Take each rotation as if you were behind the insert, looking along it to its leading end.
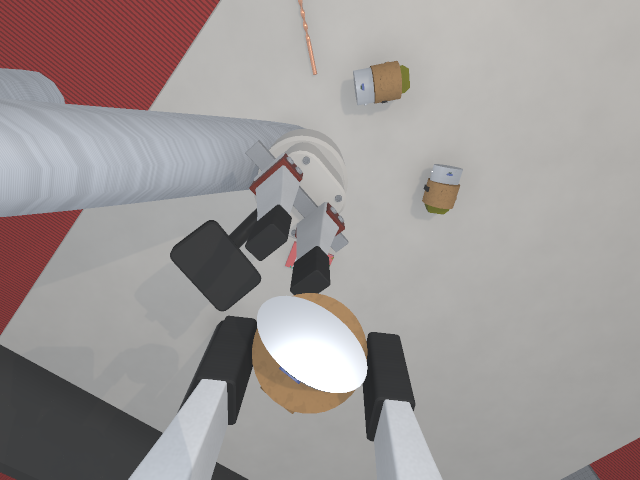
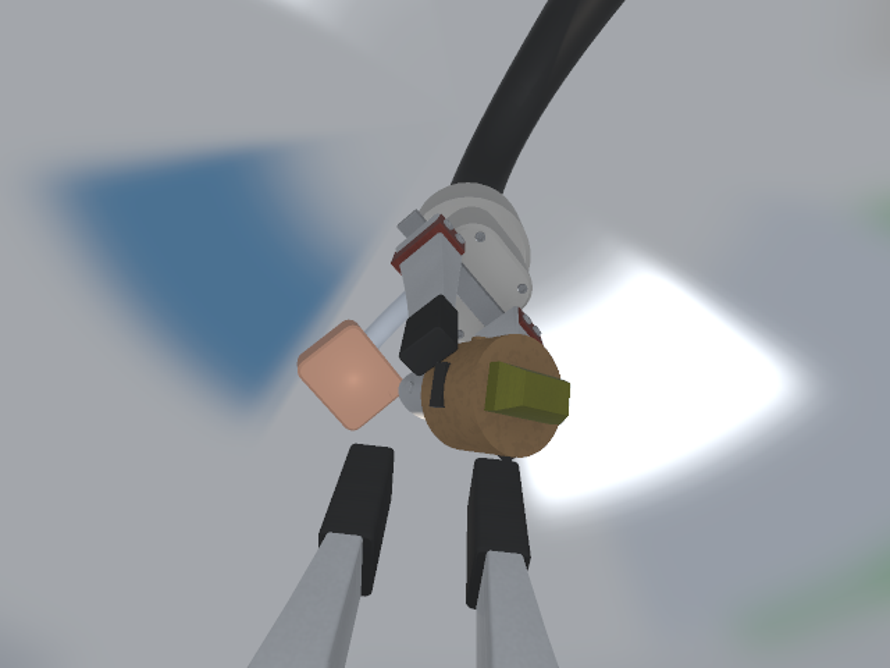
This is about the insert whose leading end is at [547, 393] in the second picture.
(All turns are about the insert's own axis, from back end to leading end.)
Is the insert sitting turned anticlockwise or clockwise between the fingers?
Clockwise
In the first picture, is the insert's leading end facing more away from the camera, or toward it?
Away
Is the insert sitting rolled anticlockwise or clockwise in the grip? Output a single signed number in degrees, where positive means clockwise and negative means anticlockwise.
29
